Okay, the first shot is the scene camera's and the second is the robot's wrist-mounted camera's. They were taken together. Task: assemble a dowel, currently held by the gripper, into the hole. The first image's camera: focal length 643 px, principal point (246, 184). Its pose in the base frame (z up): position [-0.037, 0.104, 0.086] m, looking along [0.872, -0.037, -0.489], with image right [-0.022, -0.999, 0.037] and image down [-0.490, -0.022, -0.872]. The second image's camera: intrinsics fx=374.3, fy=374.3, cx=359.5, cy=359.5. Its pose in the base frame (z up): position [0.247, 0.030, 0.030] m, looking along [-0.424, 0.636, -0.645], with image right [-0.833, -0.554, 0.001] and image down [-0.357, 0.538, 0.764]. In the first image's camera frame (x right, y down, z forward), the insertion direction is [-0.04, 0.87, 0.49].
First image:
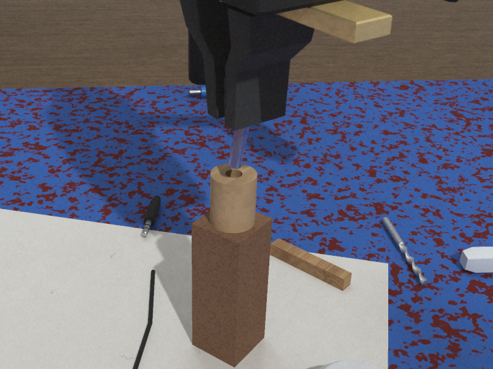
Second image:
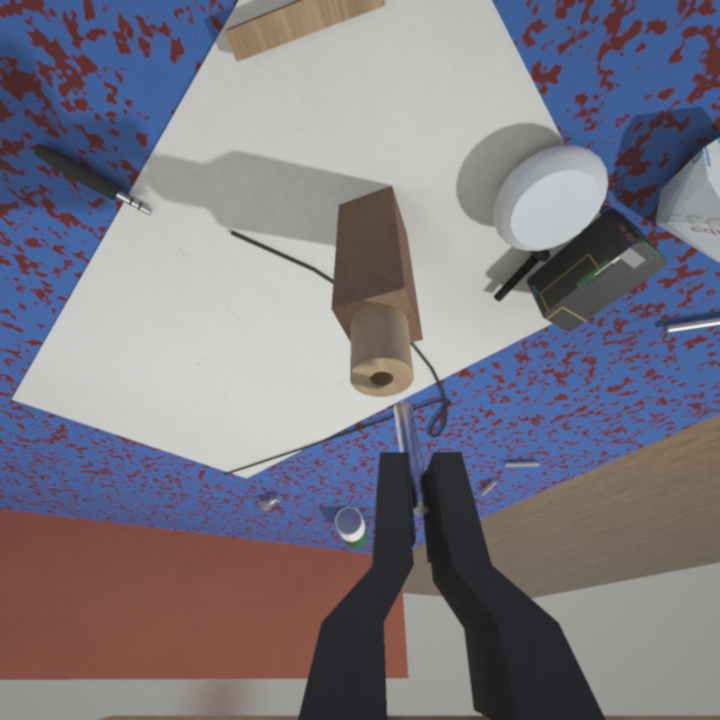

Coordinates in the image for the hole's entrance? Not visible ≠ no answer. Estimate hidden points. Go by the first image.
(233, 173)
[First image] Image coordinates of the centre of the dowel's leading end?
(234, 167)
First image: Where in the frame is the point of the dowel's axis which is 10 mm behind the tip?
(238, 143)
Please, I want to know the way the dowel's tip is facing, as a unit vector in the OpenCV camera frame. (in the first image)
[-0.19, 0.88, 0.43]
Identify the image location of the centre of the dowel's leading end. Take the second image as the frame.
(402, 406)
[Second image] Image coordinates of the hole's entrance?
(381, 378)
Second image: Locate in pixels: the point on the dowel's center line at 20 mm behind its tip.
(412, 464)
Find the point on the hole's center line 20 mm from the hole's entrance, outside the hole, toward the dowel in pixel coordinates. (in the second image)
(384, 439)
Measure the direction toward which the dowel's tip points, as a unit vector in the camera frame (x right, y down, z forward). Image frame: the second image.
[-0.04, -0.65, 0.76]
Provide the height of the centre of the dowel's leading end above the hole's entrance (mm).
7
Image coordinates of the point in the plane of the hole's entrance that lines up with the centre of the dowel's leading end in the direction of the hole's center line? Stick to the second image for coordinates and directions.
(401, 387)
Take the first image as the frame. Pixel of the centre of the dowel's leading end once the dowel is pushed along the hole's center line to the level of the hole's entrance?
(233, 182)
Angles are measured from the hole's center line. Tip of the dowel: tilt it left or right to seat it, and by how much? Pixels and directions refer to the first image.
Right by 9°
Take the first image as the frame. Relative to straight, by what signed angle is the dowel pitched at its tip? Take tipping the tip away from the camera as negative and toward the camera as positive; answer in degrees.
+3°
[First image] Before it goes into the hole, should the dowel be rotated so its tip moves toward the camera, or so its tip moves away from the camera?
It should be rotated so its tip moves away from the camera.
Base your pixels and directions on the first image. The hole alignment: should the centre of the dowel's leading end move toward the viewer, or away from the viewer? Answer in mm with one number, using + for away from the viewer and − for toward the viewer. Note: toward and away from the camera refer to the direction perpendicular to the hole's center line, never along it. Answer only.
7
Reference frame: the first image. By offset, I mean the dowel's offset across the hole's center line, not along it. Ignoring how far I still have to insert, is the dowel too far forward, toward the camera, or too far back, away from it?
It's too far forward.
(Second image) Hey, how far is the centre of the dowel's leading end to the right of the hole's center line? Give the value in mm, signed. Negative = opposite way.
6
